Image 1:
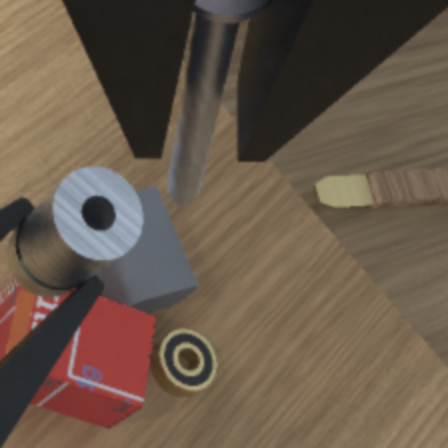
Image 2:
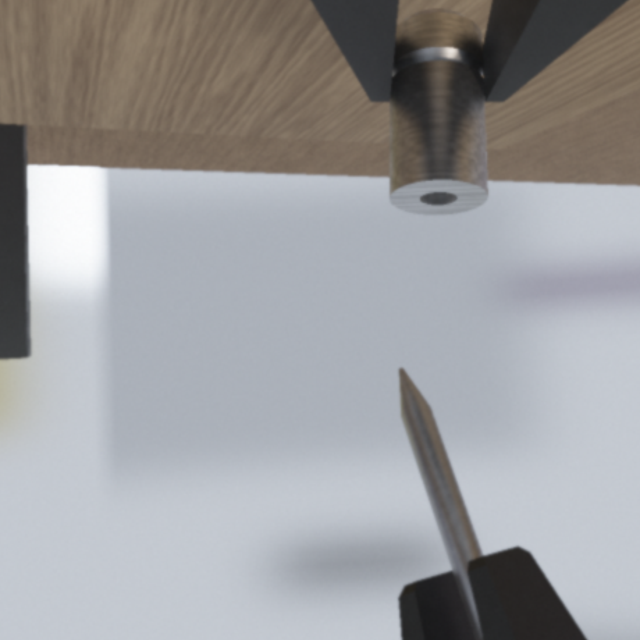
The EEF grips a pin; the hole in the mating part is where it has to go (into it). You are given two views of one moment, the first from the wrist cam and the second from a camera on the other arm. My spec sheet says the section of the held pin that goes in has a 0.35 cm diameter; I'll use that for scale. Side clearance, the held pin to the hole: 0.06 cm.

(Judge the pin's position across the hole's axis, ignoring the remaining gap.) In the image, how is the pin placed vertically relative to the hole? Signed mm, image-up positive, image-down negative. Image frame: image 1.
-5.4 mm
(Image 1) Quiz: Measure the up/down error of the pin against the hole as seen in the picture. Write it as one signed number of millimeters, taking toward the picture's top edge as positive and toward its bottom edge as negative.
-5.4 mm
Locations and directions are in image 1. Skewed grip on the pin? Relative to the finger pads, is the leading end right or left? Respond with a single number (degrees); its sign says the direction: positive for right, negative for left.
0
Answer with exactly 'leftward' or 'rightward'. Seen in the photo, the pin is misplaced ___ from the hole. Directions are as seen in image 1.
rightward
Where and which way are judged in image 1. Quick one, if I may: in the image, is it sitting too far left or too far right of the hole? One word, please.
right
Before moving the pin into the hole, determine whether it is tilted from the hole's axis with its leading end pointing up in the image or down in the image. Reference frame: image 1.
down
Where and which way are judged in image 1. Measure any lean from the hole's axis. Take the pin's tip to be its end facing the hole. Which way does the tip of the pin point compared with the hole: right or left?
Right
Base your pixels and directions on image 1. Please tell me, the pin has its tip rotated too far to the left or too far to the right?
Too far to the right.
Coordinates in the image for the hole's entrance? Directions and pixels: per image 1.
(98, 213)
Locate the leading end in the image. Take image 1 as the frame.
(179, 206)
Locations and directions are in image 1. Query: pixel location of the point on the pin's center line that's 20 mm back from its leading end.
(197, 118)
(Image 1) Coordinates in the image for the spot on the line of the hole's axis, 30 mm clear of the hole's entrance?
(198, 129)
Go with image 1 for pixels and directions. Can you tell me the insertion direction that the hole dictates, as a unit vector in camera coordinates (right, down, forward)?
[-0.35, 0.10, 0.93]
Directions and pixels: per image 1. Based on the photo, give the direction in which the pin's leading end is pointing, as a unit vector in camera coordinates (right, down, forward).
[-0.02, 0.20, 0.98]
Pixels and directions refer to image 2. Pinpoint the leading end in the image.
(400, 368)
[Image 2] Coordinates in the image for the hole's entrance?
(438, 198)
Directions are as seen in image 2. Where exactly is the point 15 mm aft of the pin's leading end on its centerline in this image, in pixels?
(445, 498)
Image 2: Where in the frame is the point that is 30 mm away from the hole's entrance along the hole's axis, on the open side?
(443, 446)
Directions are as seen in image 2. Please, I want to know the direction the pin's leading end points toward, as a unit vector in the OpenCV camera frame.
[-0.30, -0.87, 0.40]
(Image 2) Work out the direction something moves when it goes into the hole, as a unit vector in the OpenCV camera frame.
[0.00, -0.97, 0.26]
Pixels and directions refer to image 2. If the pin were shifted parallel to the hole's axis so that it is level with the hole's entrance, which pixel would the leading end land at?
(399, 190)
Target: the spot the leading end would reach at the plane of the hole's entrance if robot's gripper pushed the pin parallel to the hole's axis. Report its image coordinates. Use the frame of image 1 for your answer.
(110, 255)
